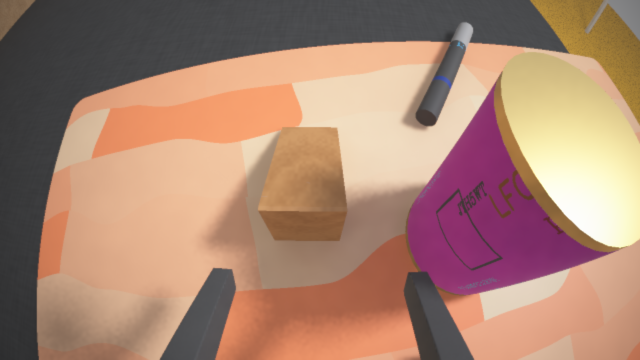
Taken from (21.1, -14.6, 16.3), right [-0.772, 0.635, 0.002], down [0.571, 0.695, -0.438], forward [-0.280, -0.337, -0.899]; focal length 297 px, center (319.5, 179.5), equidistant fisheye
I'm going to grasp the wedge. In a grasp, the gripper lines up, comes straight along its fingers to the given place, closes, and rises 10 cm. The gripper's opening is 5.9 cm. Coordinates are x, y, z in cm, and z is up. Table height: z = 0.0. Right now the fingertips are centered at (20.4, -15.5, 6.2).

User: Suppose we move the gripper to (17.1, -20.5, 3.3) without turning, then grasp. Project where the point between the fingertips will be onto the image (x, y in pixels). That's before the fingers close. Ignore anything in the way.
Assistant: (307, 167)

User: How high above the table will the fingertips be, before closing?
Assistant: 3.3 cm

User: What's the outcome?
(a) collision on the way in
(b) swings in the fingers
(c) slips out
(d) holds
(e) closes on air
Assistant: d
